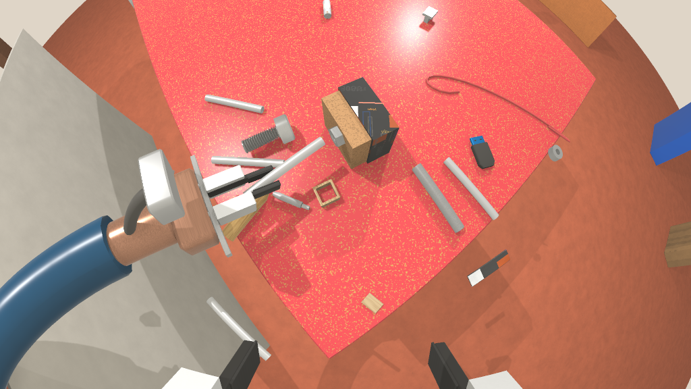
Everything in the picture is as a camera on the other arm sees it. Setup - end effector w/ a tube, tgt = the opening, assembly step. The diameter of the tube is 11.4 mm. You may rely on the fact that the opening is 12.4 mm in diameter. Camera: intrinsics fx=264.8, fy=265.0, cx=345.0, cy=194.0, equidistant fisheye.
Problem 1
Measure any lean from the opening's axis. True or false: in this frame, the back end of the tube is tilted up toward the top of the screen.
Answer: False
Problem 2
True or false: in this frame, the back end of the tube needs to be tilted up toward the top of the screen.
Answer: True
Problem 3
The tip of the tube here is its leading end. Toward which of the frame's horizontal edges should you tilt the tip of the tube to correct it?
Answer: Toward the bottom edge
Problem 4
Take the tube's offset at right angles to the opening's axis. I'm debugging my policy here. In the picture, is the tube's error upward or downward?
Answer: Upward
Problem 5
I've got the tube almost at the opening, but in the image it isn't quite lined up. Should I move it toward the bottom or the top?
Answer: bottom
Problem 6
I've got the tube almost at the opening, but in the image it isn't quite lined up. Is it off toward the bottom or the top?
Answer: top
